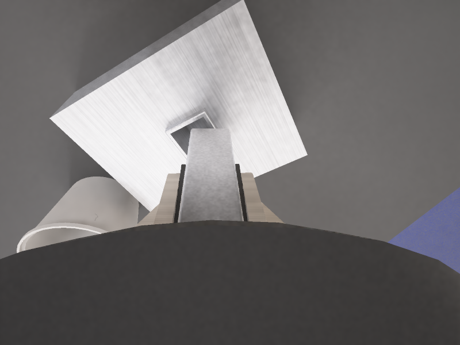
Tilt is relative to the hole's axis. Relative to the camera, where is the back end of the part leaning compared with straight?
Toward the camera
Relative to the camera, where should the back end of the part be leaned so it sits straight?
Away from the camera
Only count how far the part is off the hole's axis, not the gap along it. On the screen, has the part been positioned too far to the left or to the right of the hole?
It has been positioned too far to the right.
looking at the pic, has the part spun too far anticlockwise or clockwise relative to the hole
clockwise
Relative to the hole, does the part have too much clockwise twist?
Yes.
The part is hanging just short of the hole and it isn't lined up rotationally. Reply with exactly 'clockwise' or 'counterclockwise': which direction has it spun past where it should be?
clockwise
